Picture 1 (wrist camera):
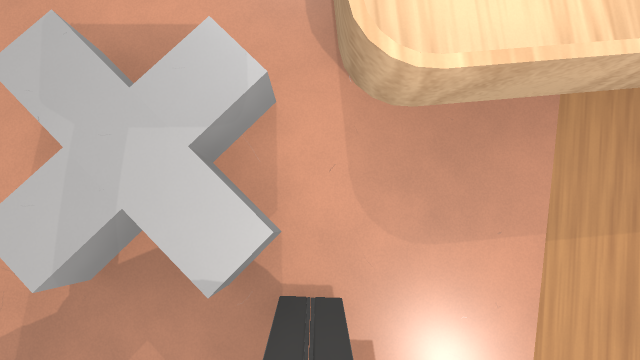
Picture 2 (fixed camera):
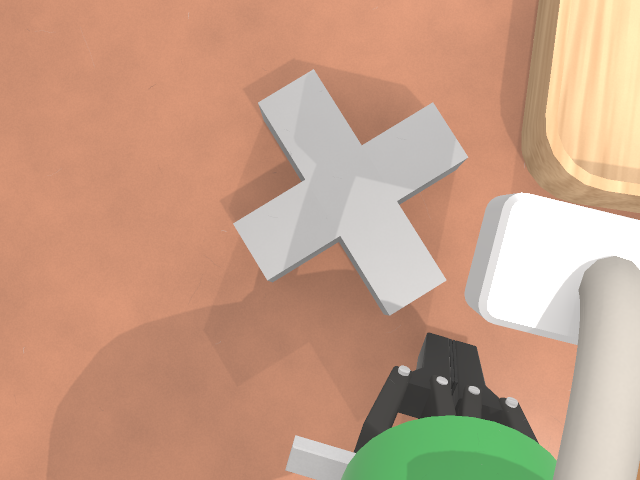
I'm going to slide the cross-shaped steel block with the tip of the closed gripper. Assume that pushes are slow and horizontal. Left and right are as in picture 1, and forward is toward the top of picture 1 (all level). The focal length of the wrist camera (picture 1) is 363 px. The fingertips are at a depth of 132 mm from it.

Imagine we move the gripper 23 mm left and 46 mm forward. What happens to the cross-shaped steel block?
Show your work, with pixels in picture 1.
The push goes from (310, 312) to (250, 187).
In picture 1, it goes mostly up.
The center of mass is at (146, 155). Projected to the push's height, it's at (157, 160).
The push's line passes right of the center of mass.
Pushing up, right of the center of mass, turns it counterclockwise.
Answer: It slides, and turns counterclockwise by about 15° (seen from above).

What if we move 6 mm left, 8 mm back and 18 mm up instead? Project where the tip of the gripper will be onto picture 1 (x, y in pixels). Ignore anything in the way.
(291, 353)
